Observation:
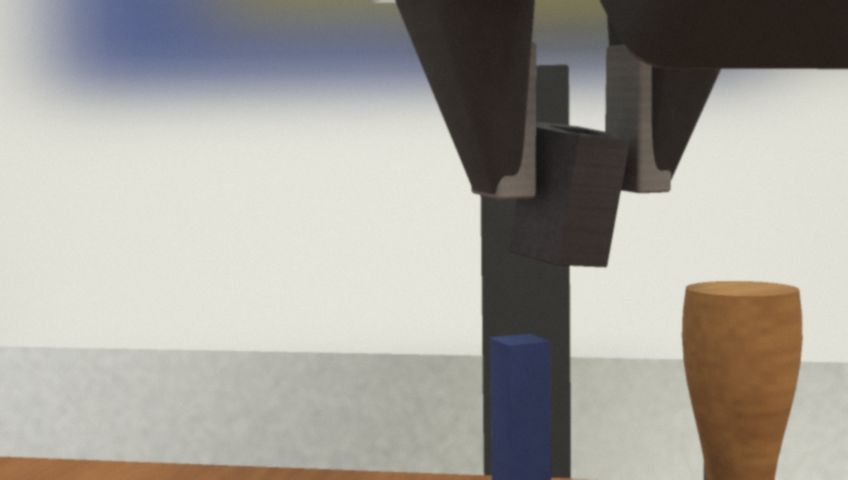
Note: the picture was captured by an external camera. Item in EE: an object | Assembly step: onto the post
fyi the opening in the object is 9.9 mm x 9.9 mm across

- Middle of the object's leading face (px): [557, 254]
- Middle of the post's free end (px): [519, 339]
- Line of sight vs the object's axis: 79°
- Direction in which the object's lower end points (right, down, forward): [-0.14, 0.97, 0.20]
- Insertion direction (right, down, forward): [0.02, 1.00, 0.10]
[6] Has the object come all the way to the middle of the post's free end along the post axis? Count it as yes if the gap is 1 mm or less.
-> No
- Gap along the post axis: 1.6 cm
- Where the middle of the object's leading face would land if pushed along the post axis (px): [558, 332]
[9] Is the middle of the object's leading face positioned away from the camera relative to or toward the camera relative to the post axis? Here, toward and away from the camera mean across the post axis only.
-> Away
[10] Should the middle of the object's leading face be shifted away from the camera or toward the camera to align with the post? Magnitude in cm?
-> 0.8 cm toward
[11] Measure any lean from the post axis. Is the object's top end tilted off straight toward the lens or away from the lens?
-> Toward the lens, 5 degrees.
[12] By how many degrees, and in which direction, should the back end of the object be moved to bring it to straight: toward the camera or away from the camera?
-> 5°, away from the camera
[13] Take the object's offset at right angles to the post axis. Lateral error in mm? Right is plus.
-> 8 mm
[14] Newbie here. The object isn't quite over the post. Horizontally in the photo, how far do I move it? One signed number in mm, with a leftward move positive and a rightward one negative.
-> +8 mm
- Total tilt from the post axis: 11°
